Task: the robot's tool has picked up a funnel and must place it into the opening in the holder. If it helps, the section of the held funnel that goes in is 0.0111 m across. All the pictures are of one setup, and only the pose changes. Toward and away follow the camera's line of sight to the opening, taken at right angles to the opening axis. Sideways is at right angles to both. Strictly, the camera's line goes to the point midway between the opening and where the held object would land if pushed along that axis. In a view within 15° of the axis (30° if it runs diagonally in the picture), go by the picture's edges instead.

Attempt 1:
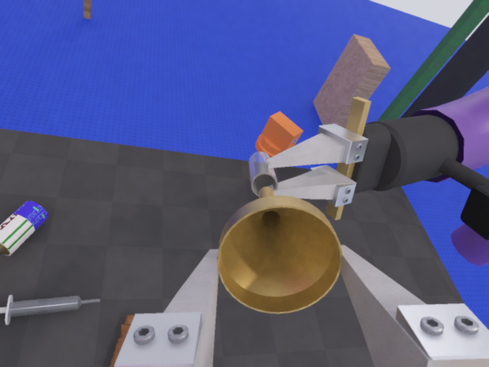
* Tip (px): [266, 193]

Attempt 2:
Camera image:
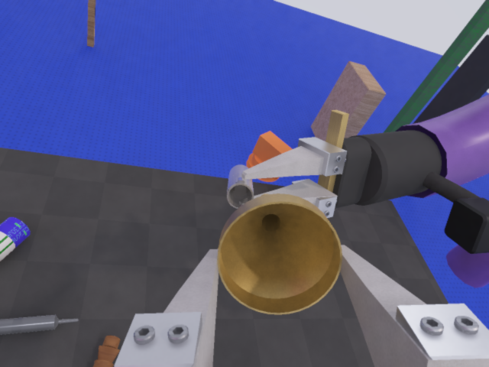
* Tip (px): [266, 200]

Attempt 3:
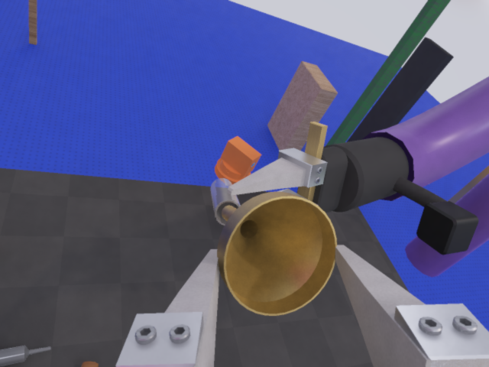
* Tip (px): [228, 212]

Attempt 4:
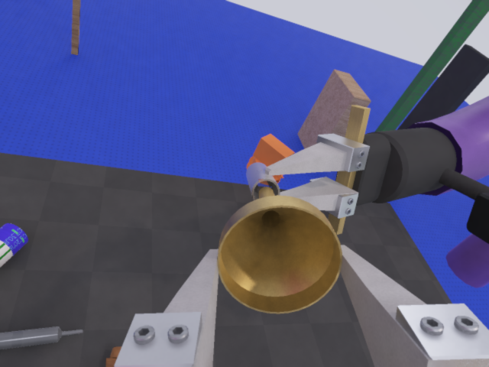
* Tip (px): [266, 193]

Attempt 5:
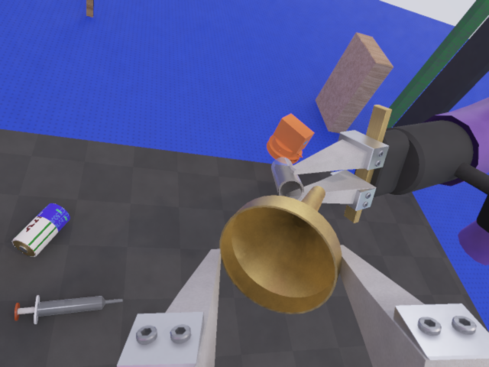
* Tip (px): [317, 192]

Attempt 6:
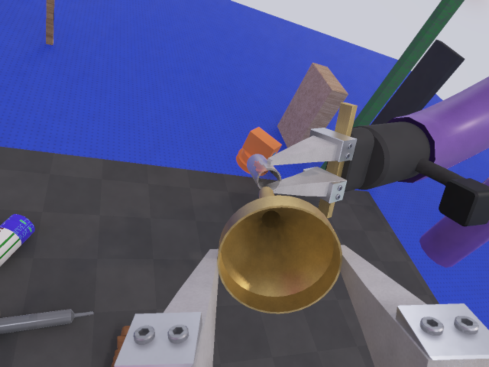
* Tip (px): [266, 193]

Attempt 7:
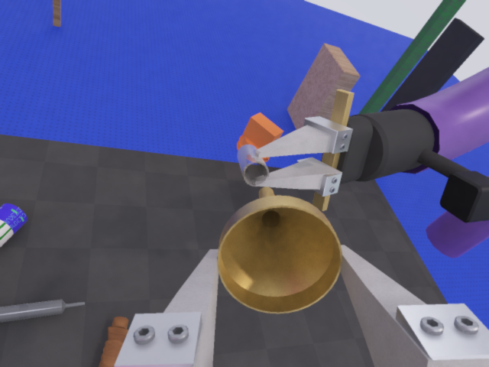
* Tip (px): [266, 193]

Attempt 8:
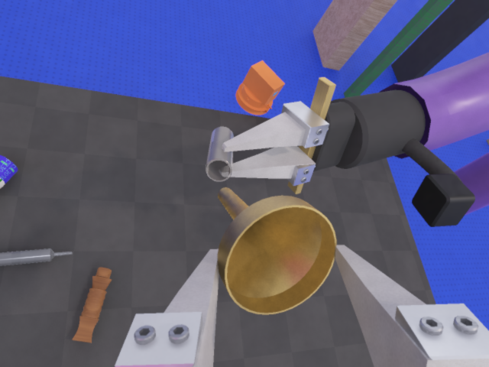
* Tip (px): [224, 194]
